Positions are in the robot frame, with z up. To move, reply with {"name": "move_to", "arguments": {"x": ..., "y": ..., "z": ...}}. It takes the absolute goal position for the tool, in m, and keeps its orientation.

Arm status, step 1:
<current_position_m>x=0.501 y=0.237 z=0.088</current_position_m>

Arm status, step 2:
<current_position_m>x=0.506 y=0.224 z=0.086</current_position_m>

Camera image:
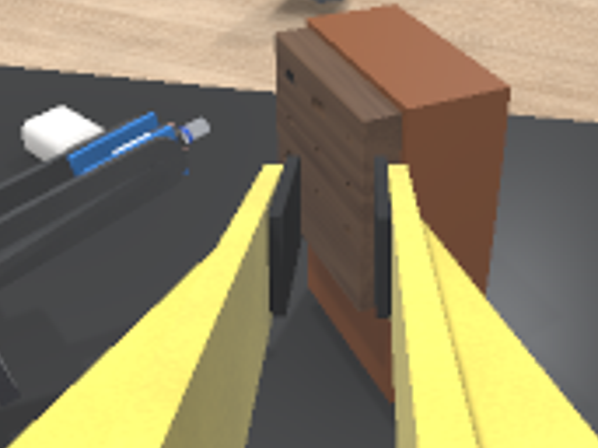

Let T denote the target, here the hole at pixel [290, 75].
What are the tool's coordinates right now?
x=0.506 y=0.224 z=0.086
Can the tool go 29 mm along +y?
{"name": "move_to", "arguments": {"x": 0.506, "y": 0.253, "z": 0.086}}
